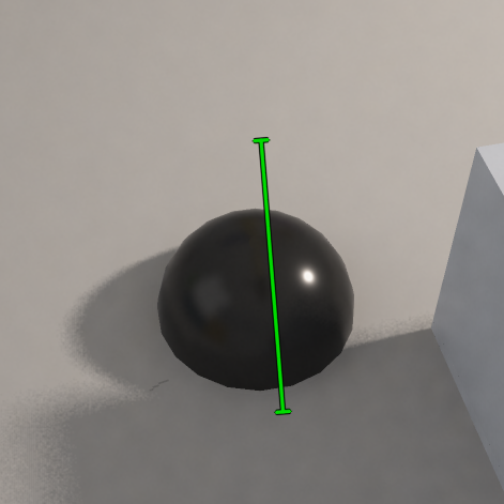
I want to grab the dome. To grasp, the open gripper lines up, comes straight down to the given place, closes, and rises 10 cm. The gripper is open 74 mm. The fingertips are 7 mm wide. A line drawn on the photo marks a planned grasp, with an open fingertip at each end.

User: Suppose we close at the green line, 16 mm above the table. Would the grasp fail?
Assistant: Yes
